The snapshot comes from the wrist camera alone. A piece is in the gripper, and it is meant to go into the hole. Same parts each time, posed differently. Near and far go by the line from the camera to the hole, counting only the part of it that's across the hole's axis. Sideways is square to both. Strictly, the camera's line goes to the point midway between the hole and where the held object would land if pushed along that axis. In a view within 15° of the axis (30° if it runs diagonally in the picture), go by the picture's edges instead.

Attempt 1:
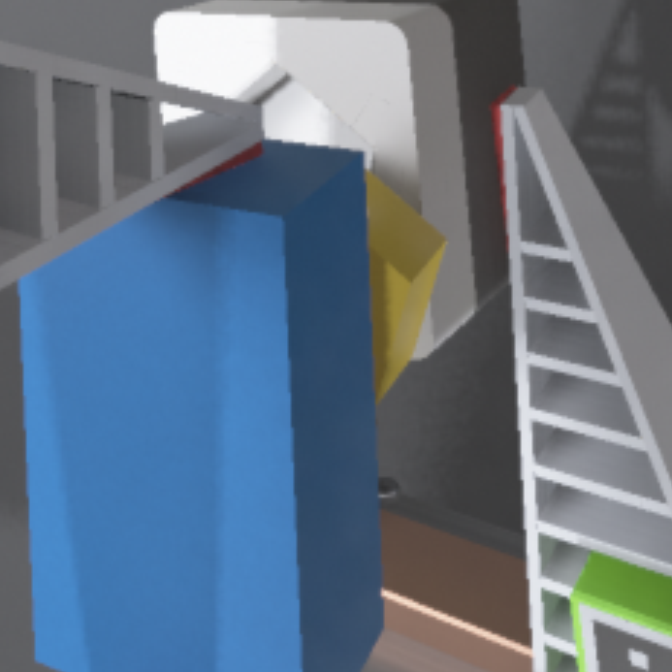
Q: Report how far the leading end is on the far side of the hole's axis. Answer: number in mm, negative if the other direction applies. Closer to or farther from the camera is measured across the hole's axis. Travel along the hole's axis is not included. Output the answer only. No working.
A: -4.7
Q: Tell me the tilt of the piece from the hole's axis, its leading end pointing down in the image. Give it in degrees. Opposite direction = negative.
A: -5
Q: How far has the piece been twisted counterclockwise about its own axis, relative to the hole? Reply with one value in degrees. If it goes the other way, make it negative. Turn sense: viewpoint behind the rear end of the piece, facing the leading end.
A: -3
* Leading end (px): (352, 252)
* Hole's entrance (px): (282, 173)
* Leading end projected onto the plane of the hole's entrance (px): (359, 247)
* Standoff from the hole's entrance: 1.7 mm

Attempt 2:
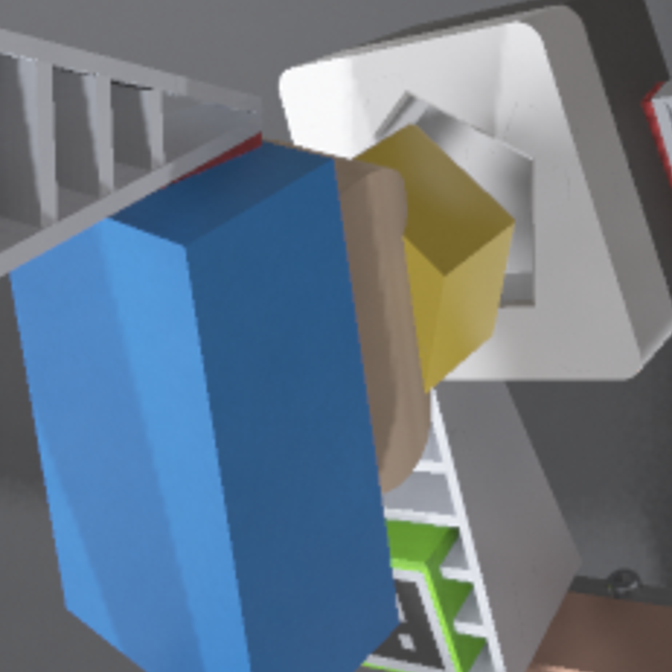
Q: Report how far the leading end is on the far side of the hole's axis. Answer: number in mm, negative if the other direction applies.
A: -2.7
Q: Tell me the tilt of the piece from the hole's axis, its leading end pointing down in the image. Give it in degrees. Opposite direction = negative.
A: -2
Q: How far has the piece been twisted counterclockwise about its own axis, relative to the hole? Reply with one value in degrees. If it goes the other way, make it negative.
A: -15
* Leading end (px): (430, 225)
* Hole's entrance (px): (440, 209)
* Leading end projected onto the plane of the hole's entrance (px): (461, 206)
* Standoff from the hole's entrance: 7.7 mm

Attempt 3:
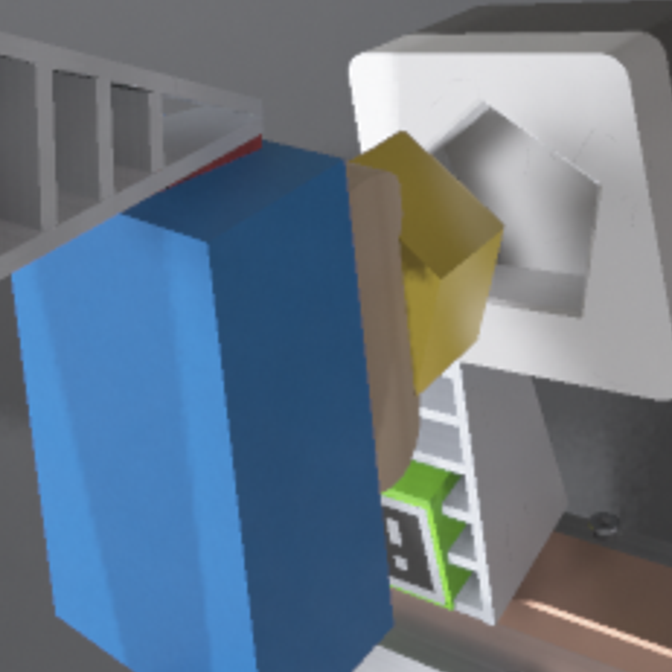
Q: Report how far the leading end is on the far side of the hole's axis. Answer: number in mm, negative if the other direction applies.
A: 0.3
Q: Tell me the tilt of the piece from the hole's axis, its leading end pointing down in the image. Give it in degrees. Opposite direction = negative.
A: -2
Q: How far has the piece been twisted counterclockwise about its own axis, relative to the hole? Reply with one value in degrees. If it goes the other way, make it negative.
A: -7
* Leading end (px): (416, 232)
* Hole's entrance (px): (499, 213)
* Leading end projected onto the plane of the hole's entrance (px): (480, 189)
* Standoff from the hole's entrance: 15.5 mm

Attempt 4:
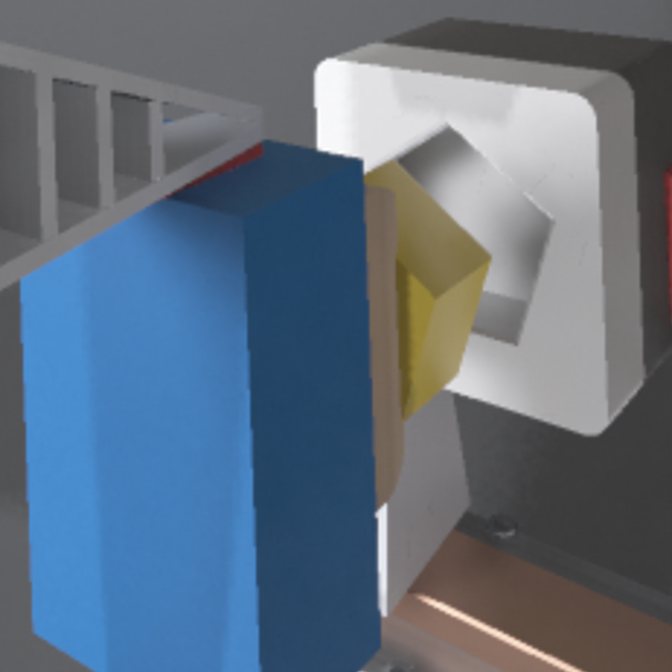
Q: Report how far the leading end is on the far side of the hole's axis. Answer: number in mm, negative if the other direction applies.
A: 0.0
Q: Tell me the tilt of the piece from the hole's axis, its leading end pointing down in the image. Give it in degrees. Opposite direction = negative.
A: 0
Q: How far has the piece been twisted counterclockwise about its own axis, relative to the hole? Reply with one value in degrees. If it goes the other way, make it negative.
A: 0
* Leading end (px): (400, 265)
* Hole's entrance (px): (449, 233)
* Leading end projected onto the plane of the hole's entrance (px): (449, 233)
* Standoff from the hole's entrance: 12.0 mm

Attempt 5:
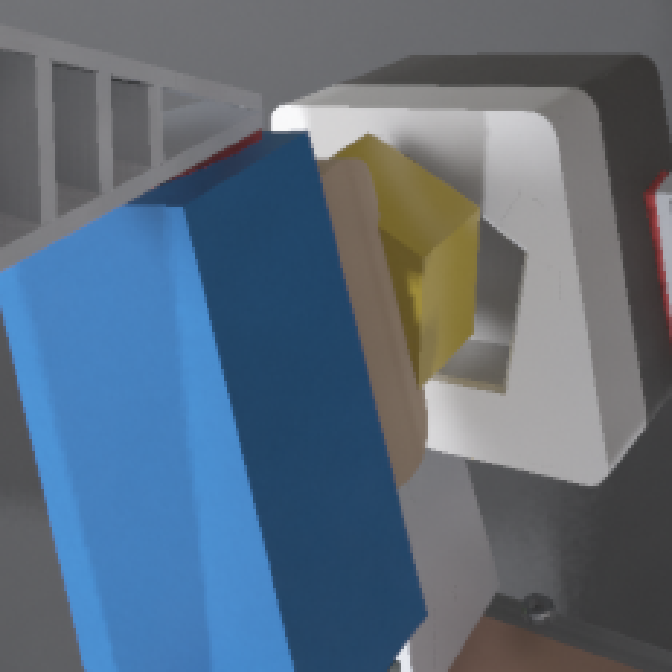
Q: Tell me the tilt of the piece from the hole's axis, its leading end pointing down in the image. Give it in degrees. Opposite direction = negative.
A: -4
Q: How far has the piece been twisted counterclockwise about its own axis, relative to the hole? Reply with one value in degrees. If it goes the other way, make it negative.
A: 3
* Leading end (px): (399, 235)
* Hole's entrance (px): (422, 278)
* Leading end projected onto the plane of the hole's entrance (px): (407, 230)
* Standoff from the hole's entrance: 2.0 mm

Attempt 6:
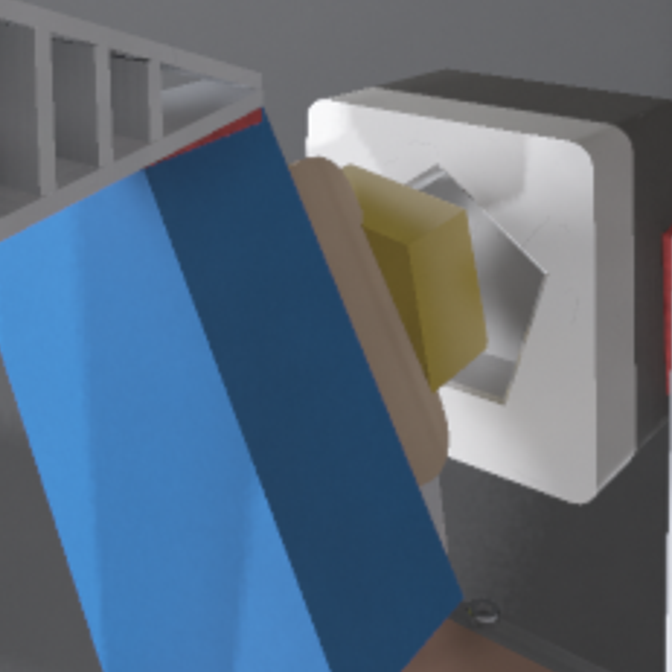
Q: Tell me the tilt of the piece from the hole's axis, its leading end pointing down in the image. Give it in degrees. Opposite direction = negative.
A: -4
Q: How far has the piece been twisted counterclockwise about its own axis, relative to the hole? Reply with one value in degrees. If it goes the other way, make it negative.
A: 26
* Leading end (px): (400, 266)
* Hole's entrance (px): (438, 284)
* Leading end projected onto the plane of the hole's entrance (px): (432, 250)
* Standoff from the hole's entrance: 7.5 mm

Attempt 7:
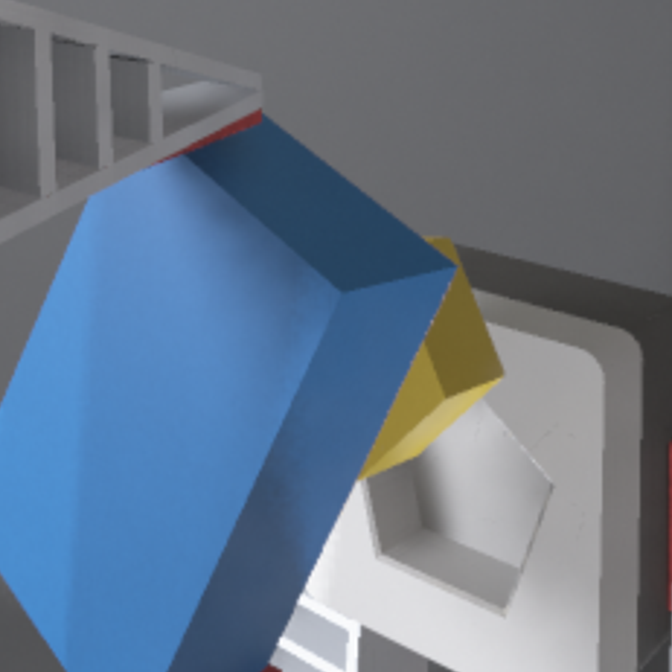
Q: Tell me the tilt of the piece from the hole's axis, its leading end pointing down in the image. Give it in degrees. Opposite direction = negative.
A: 2
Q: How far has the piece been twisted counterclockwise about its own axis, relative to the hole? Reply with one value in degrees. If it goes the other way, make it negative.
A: -23
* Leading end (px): (408, 330)
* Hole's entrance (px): (442, 483)
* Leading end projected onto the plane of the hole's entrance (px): (449, 314)
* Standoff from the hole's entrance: 9.9 mm

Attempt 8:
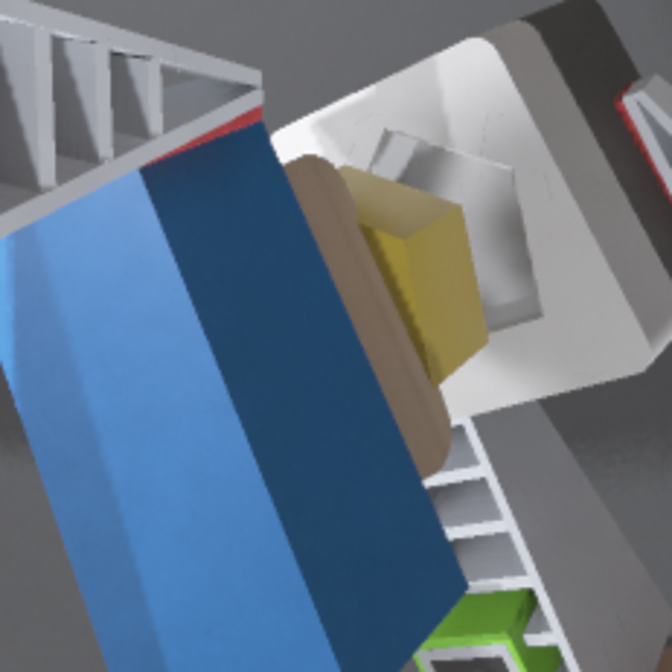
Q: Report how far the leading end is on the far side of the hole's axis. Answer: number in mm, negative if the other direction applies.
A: 0.3
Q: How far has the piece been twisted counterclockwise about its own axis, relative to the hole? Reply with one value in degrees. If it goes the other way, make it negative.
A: 0
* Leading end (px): (399, 265)
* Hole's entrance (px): (438, 239)
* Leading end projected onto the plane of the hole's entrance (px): (437, 240)
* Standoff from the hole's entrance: 9.4 mm
